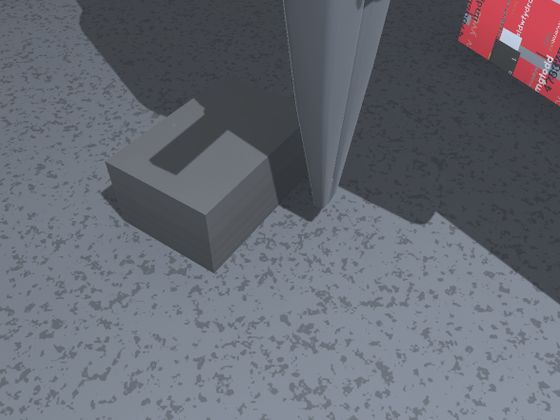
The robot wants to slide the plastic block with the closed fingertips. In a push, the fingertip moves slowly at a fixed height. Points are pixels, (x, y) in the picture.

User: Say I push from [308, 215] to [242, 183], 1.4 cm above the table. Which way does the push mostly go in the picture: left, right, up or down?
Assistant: left

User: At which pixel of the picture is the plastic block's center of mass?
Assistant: [220, 164]

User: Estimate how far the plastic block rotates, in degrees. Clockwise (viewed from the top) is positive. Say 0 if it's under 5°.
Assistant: 0
